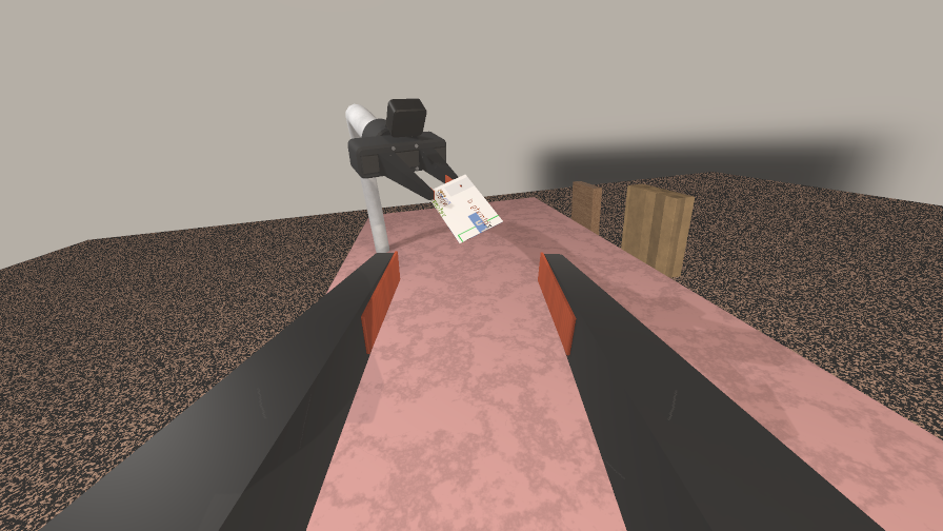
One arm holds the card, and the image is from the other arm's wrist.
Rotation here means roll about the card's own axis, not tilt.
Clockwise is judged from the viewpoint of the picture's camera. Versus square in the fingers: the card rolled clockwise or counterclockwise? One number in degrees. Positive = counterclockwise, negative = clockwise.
19
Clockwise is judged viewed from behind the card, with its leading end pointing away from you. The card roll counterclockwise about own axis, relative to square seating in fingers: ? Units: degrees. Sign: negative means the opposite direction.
-19
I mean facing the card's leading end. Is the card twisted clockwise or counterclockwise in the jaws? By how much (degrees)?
counterclockwise, 19°
